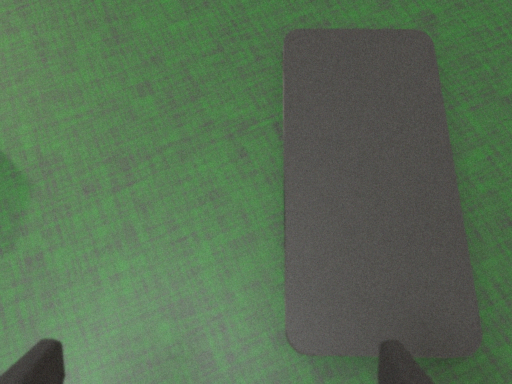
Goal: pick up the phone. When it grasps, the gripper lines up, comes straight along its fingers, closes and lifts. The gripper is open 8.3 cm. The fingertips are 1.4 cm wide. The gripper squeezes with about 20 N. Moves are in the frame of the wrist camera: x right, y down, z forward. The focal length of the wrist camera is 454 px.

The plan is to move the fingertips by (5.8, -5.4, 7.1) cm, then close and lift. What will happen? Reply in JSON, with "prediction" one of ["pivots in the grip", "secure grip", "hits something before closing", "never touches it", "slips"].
{"prediction": "never touches it"}
